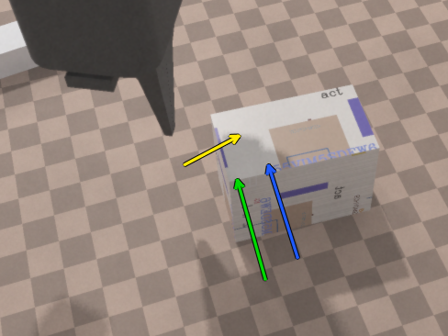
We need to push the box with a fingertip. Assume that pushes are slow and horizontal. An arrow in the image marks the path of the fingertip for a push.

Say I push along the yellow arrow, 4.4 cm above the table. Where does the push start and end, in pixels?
From (184, 164) to (238, 136)

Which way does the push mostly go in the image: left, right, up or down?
right

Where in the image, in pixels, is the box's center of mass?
(293, 164)

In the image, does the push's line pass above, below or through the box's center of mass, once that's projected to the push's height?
Above it

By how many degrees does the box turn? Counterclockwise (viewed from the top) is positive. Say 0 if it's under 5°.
-13
